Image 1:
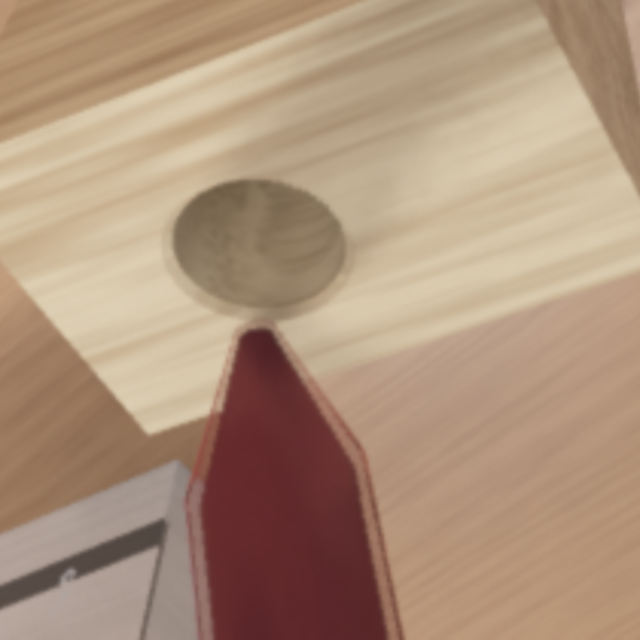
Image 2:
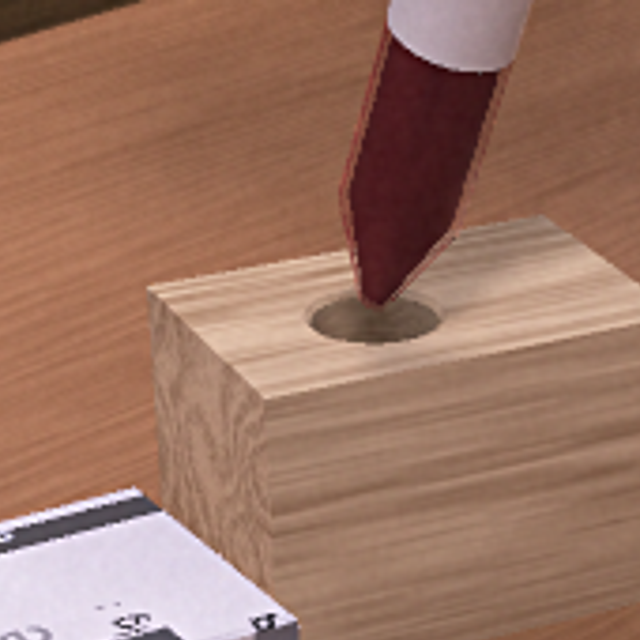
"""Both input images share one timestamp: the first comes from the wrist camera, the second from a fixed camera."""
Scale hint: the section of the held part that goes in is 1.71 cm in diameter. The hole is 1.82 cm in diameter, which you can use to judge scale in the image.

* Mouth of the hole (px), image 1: (258, 252)
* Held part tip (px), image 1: (254, 330)
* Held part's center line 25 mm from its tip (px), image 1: (294, 591)
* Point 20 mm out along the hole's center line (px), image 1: (226, 421)
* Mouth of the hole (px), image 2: (375, 314)
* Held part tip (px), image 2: (373, 300)
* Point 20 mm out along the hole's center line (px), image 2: (371, 178)
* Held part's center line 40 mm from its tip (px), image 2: (446, 53)
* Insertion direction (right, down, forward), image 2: [-0.02, 0.84, 0.55]
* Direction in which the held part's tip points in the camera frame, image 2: [-0.29, 0.67, 0.68]
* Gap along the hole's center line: 5 mm
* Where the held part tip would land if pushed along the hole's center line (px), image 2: (374, 332)
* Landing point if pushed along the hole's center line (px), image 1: (260, 294)
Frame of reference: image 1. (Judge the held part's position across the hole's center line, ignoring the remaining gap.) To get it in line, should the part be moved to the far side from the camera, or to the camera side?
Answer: To the camera side, 6 mm.
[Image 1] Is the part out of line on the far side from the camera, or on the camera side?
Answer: On the far side from the camera, 6 mm.
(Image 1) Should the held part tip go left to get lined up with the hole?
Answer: Yes
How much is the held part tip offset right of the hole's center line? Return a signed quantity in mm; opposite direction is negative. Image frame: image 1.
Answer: +1
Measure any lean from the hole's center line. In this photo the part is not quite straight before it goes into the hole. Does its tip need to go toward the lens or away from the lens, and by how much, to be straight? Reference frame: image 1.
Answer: Away from the lens, 9.9°
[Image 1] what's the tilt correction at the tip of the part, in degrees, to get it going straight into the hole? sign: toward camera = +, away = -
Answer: -9.9°
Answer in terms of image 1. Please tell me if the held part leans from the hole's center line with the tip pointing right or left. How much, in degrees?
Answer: Left, 17.2°
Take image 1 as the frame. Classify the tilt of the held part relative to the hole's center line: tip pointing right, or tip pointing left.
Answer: Left
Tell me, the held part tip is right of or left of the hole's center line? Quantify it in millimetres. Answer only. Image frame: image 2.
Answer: 0 mm
